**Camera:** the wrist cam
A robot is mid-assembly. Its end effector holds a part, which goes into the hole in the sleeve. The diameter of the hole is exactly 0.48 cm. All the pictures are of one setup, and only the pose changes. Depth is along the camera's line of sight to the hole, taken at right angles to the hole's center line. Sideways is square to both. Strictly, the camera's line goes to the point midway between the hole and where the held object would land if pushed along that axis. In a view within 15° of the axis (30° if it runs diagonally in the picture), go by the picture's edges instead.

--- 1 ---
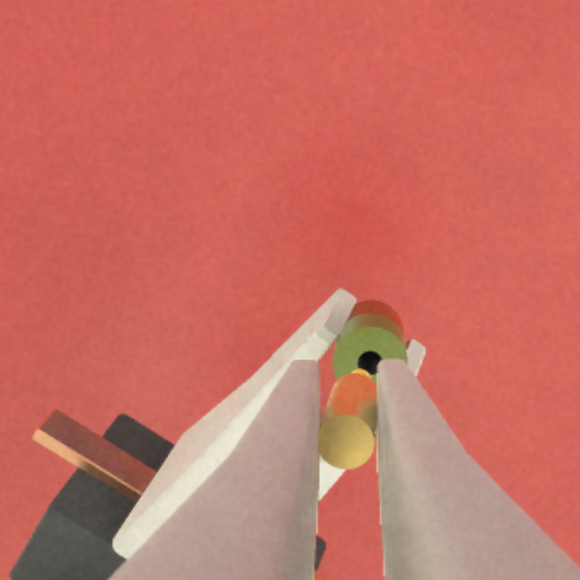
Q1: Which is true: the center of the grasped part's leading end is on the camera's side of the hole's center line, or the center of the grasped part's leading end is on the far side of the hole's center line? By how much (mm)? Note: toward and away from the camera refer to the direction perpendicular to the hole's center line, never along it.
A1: camera's side, 1.3 mm
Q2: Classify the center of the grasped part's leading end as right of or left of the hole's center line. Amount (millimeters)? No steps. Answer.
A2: left, 1.8 mm
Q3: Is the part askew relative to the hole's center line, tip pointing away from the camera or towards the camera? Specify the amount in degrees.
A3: away, 1°
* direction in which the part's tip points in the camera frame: [0.04, -0.28, 0.96]

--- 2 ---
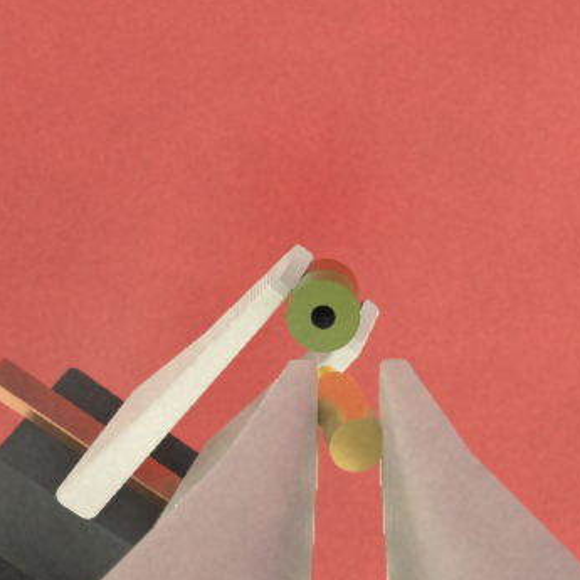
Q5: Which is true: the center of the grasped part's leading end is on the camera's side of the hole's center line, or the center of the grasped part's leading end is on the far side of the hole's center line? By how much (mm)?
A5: far side, 5.7 mm
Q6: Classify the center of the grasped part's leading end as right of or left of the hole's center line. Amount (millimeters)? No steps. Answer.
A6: right, 1.6 mm
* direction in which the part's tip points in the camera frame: [-0.22, -0.32, 0.92]

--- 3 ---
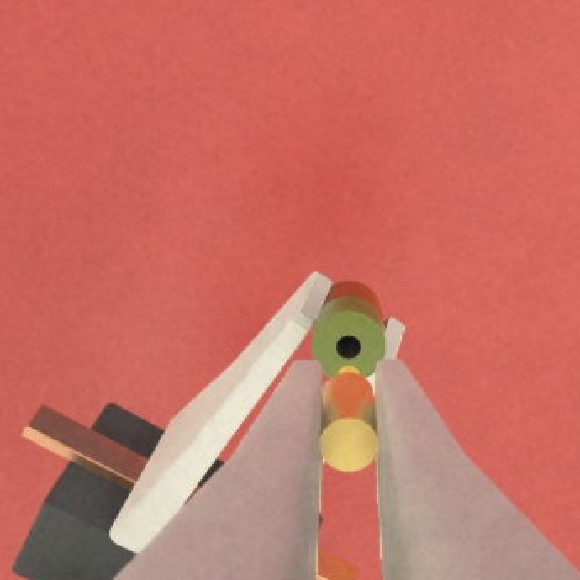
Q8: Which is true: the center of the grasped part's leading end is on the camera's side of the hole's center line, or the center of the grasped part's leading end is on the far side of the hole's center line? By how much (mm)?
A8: 0.0 mm
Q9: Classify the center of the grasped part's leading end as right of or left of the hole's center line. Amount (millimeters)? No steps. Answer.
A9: 0.0 mm
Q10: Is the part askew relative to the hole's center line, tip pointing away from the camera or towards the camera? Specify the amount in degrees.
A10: away, 2°
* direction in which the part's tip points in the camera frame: [-0.04, -0.31, 0.95]

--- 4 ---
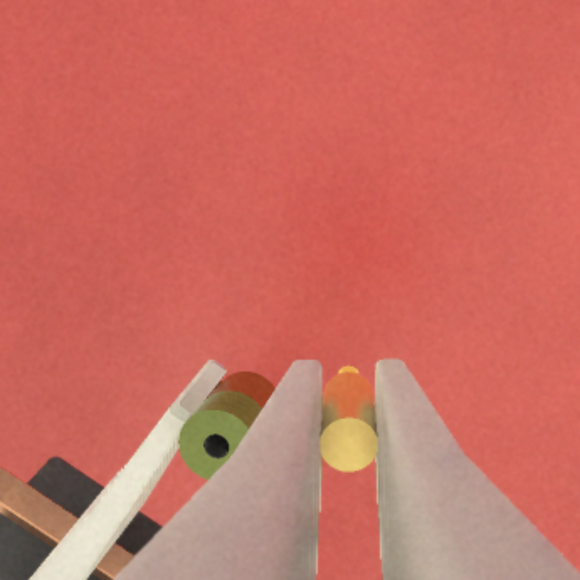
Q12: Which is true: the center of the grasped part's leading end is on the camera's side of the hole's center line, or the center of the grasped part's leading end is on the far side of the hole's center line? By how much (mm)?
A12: camera's side, 27.0 mm
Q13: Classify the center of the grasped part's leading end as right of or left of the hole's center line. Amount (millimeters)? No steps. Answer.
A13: right, 14.6 mm
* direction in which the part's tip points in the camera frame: [-0.04, -0.31, 0.95]
